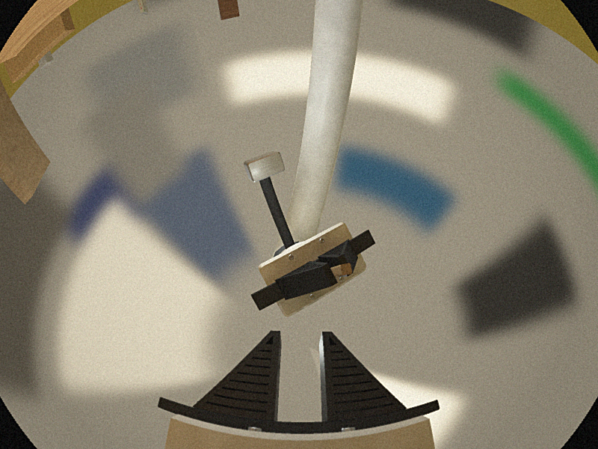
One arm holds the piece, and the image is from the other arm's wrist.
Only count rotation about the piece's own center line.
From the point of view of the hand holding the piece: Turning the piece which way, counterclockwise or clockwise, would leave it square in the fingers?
Clockwise

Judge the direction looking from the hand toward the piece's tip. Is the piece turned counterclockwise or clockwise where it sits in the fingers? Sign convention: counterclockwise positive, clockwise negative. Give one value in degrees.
19

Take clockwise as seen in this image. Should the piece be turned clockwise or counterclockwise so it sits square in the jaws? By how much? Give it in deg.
Counterclockwise, 19 degrees
